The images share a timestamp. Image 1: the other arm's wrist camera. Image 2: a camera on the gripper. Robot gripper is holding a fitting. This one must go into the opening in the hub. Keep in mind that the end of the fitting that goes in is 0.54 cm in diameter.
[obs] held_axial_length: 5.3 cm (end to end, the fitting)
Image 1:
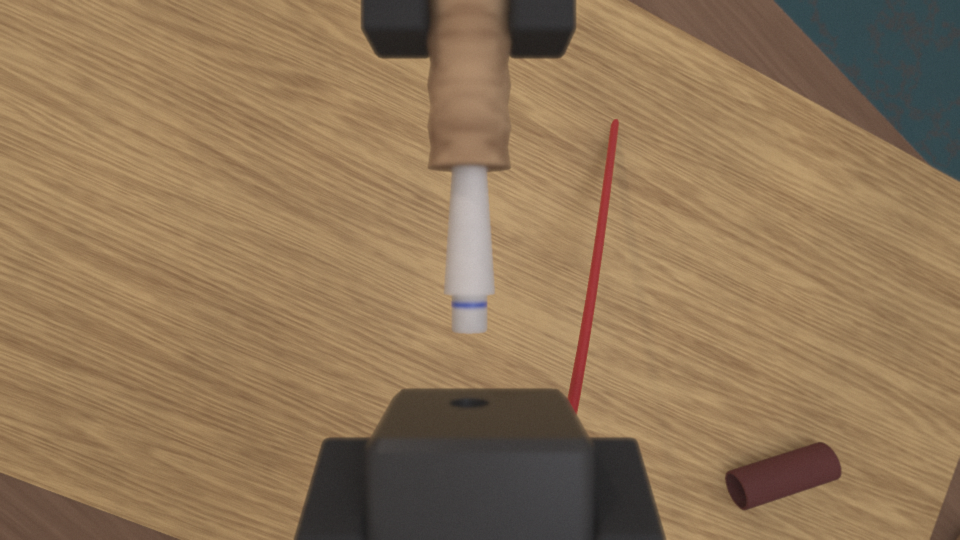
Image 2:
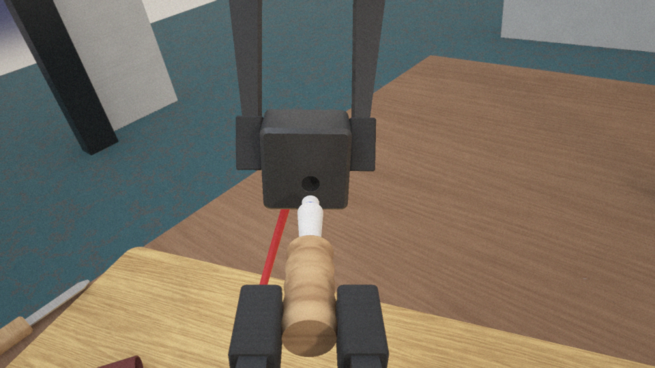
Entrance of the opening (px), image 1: (469,402)
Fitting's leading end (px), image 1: (469,330)
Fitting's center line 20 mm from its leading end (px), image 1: (469,200)
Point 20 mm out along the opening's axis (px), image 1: (469,273)
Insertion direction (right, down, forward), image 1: [0.00, 1.00, 0.04]
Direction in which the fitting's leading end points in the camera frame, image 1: [0.00, 1.00, 0.04]
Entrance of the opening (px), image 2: (310,184)
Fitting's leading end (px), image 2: (310,202)
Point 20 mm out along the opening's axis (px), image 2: (310,218)
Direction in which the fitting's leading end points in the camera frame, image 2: [-0.03, -0.51, 0.86]
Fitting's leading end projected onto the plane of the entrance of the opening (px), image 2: (310,184)
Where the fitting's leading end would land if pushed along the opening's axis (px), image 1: (469,402)
